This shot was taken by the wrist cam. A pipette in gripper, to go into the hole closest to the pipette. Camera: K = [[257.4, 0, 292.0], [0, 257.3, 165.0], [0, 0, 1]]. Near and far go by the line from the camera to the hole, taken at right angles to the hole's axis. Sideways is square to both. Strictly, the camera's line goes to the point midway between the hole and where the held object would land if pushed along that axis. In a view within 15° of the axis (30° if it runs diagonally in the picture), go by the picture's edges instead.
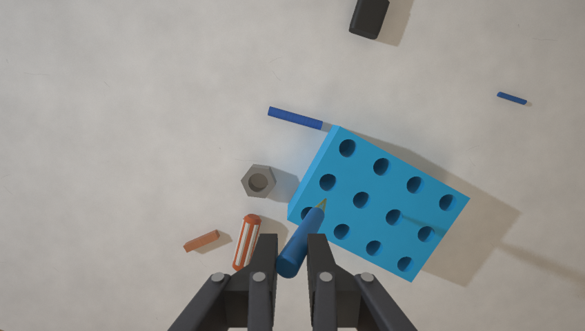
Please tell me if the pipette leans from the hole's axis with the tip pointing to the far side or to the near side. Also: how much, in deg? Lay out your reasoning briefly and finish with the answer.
Tip at (325, 199)
50 mm back along its center line: (311, 223)
If it were straight, that would be at (335, 225)
The difference has a component of 10.1 px to the near side
At about 1.53 px/mm, that's 10.1 / 1.53 = 6.6 mm
Its rear end leans asin(6.6 / 50) = 8° that way, so its tip points to the far side
Answer: 8° to the far side

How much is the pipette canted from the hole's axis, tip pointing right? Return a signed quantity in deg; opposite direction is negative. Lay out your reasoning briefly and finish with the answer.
Tip at (325, 199)
50 mm back along its center line: (311, 223)
If it were straight, that would be at (335, 225)
The difference has a component of 21.0 px left
At about 1.62 px/mm, that's 21.0 / 1.62 = 13.0 mm
Its rear end leans asin(13.0 / 50) = 15° that way, so its tip points right
Answer: 15

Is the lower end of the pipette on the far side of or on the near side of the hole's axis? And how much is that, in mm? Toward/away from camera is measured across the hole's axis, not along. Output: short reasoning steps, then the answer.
Tip at (325, 199), hole at (328, 182)
Gap along the axis ≈ 37.7 mm
Pushed straight in, it lands at (320, 186)
Its miss has a component of 0.6 px to the far side
Scale that way ≈ 1.02 px/mm
Offset = 0.6 / 1.02 = 0.6 mm
Answer: 0.6 mm to the far side

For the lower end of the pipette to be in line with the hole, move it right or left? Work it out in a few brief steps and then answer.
Tip at (325, 199), hole at (328, 182)
Gap along the axis ≈ 37.7 mm
Pushed straight in, it lands at (320, 186)
Its miss has a component of 8.5 px left
Scale that way ≈ 1.06 px/mm
Offset = 8.5 / 1.06 = 8.0 mm
Answer: Right

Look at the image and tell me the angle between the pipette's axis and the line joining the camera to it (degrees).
20

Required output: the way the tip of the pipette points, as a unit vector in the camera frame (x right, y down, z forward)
[0.29, -0.17, 0.94]

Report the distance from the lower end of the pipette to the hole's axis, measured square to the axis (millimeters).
8.0
